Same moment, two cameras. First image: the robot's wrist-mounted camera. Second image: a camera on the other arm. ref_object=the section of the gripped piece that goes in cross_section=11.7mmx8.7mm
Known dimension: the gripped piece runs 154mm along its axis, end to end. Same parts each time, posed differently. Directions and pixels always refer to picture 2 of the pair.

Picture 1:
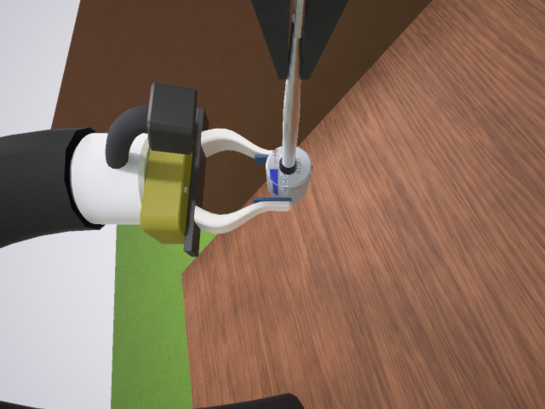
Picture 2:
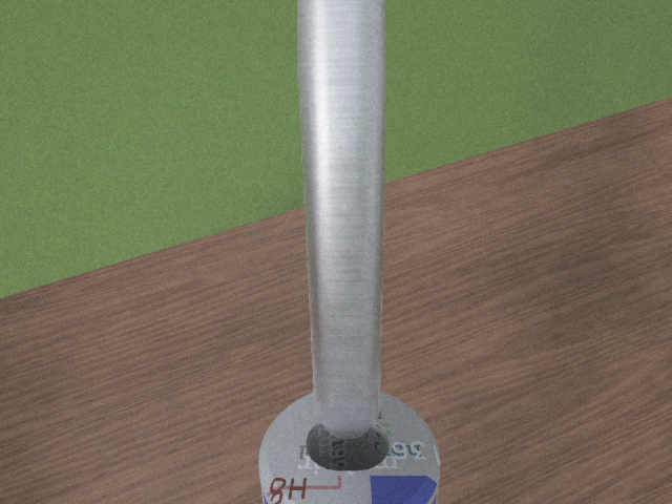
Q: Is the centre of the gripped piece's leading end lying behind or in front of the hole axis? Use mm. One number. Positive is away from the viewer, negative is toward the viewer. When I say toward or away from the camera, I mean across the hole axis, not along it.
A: 0.0
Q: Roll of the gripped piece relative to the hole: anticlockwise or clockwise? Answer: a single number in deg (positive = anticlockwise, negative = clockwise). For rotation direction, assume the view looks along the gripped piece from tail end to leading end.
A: 0
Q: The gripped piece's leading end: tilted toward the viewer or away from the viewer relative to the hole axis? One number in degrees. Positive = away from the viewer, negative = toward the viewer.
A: 0
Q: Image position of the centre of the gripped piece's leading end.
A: (347, 427)
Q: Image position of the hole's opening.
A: (347, 441)

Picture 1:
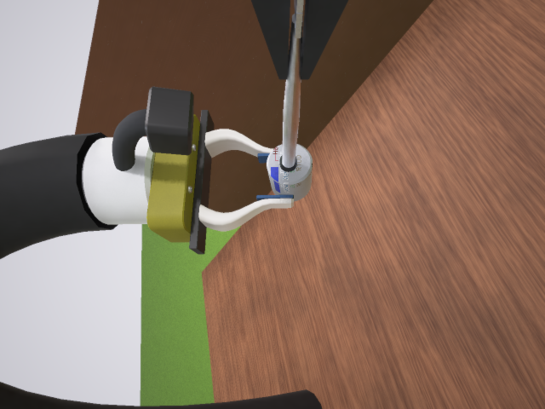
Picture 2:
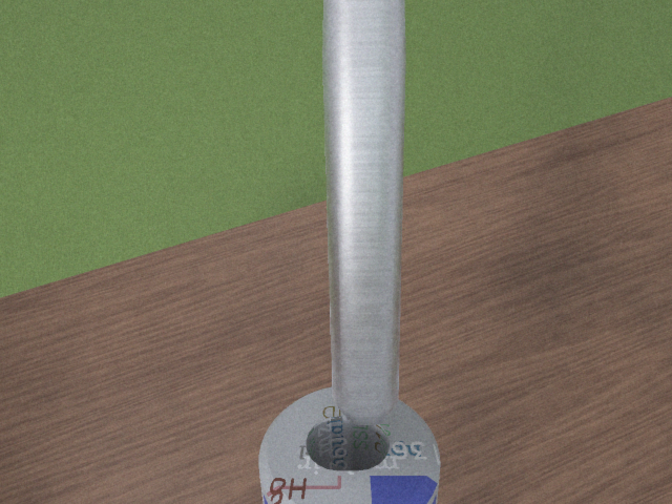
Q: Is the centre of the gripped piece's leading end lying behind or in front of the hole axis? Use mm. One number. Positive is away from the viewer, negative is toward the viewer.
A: 0.2
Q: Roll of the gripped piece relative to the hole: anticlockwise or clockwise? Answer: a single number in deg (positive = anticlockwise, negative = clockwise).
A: 0
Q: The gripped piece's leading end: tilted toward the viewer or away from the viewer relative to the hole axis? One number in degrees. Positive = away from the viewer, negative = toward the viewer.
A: -4
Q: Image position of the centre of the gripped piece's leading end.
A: (365, 415)
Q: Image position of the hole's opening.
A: (347, 441)

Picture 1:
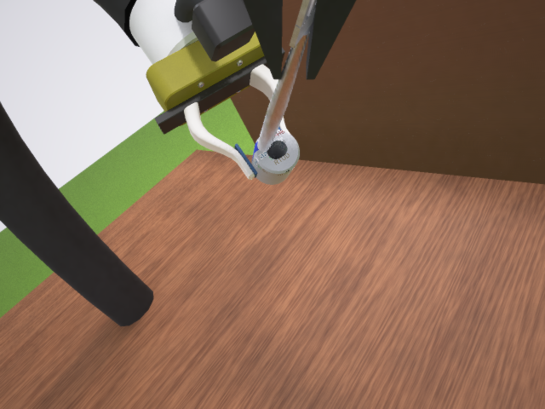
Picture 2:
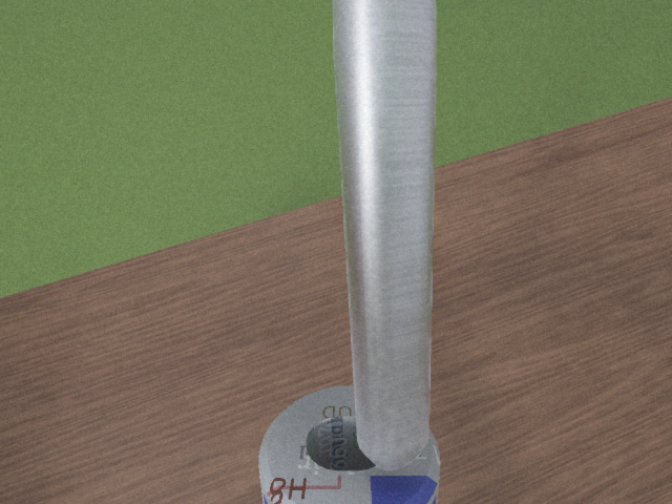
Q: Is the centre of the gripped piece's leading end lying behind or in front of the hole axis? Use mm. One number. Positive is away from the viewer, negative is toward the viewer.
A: -5.9
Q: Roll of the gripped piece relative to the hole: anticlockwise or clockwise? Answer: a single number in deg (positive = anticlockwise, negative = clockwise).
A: 23
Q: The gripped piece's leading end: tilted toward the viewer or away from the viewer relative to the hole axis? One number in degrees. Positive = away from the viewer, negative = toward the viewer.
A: 1
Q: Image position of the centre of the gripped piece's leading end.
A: (393, 454)
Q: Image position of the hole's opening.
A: (347, 441)

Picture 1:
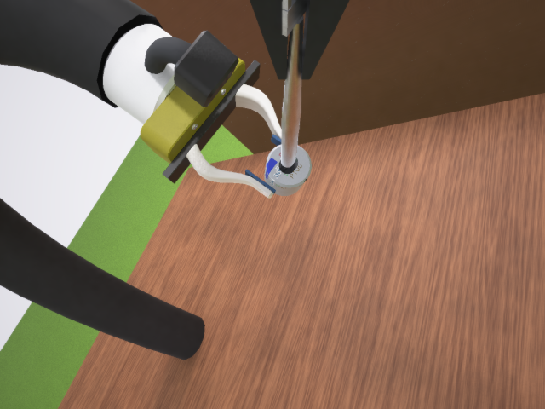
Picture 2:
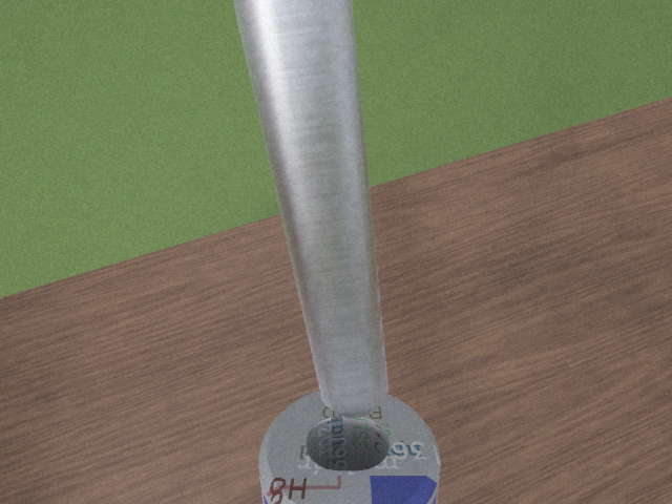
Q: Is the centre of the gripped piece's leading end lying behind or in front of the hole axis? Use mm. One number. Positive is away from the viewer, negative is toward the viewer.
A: -0.1
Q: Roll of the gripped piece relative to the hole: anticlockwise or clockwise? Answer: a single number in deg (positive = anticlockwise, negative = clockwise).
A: 4
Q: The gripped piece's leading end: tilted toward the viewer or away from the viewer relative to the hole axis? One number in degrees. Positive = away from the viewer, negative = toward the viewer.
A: 10
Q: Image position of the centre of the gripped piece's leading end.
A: (357, 404)
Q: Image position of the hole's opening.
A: (347, 441)

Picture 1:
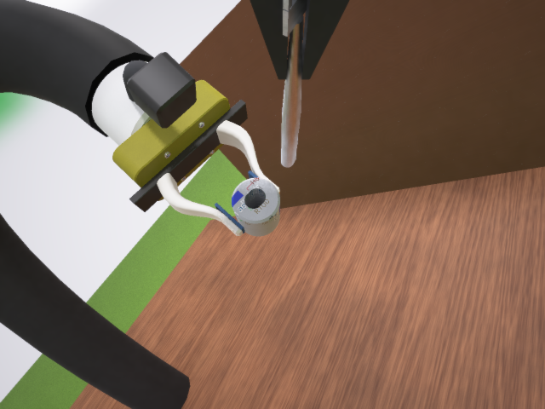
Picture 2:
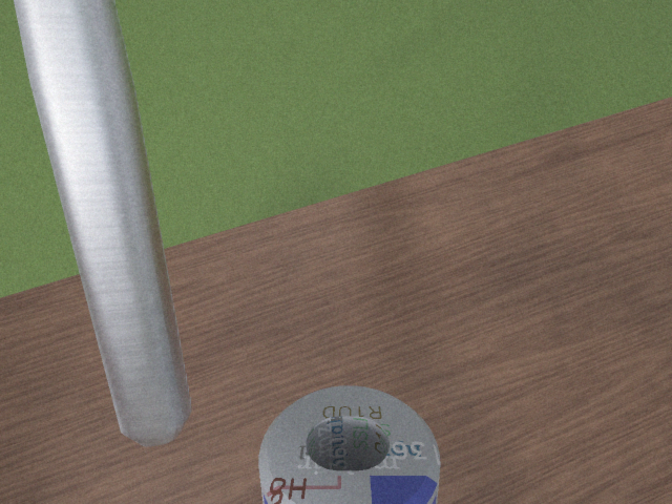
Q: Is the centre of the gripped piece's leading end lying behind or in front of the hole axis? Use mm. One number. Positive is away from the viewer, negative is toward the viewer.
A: 10.7
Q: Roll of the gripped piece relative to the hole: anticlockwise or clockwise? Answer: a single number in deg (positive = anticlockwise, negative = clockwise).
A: 13
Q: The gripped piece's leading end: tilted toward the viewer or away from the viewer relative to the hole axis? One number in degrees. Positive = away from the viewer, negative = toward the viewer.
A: 0
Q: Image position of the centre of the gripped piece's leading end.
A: (161, 434)
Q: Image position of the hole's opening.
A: (347, 441)

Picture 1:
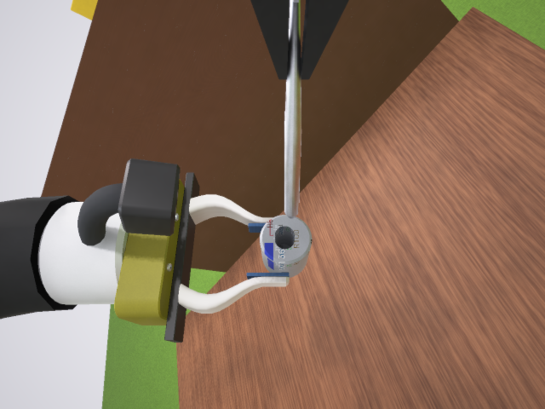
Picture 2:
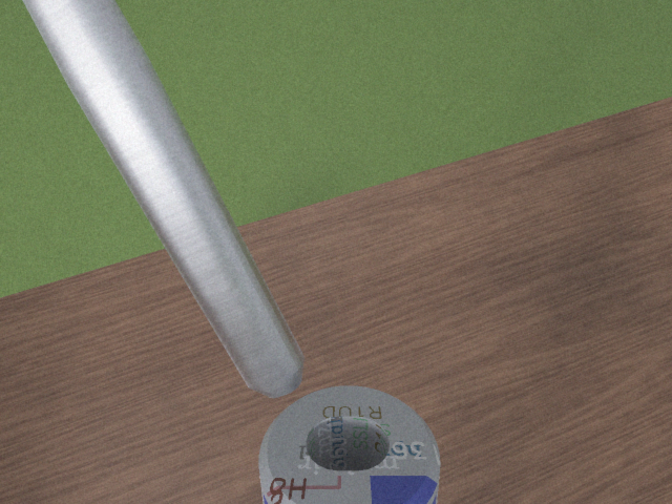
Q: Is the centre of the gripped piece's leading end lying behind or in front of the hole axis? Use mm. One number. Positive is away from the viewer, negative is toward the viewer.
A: 5.6
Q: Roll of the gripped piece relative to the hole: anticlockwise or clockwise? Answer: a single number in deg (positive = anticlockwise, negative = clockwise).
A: 0
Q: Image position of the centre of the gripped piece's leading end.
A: (285, 386)
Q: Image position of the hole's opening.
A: (347, 441)
